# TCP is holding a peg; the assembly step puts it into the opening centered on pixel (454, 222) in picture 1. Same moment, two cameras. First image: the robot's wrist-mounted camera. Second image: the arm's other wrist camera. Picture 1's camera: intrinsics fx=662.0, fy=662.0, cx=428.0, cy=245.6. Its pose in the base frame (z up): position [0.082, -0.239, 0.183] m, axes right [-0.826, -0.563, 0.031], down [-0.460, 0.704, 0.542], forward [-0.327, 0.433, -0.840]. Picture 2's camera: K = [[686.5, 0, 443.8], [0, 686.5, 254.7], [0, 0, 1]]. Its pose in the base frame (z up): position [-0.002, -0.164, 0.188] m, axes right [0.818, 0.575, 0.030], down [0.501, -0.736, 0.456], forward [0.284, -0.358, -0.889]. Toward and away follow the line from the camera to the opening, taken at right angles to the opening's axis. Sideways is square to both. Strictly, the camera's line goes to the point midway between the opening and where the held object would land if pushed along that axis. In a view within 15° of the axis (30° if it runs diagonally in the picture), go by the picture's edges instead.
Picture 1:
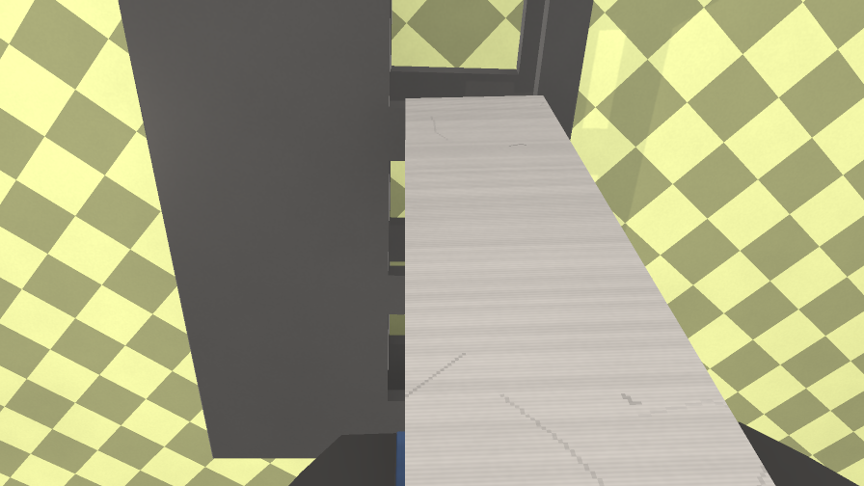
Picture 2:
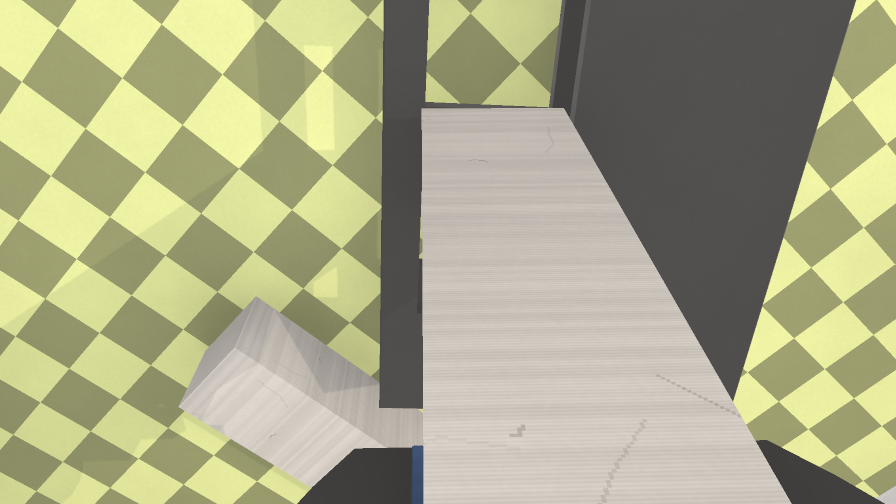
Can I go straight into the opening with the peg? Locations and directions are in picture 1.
Not yet. Swing the peg's back end 3° further from the camera, pivoting on its tip. Turn it 3° clockwise, as seen from its back end. Move the peg 6.1 mm to the left and 19.4 mm further from the camera. Then slide it straight in.
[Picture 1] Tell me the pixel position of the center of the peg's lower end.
(472, 161)
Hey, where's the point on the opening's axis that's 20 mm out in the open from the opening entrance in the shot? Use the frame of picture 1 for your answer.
(460, 270)
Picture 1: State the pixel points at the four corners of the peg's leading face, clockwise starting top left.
(405, 98), (543, 95), (534, 217), (409, 220)
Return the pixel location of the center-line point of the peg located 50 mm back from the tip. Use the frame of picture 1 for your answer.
(503, 294)
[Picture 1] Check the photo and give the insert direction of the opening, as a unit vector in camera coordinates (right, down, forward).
[-0.03, -0.54, 0.84]
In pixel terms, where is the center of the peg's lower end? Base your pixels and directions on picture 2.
(490, 174)
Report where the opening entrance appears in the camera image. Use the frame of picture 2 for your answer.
(504, 64)
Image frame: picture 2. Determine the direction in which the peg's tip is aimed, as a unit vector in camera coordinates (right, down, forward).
[-0.03, -0.50, 0.87]
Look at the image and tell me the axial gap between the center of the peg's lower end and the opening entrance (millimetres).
8.8 mm
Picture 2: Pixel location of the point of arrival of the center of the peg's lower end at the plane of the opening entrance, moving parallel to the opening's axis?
(486, 159)
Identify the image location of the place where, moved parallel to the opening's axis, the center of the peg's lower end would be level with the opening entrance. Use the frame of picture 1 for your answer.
(469, 143)
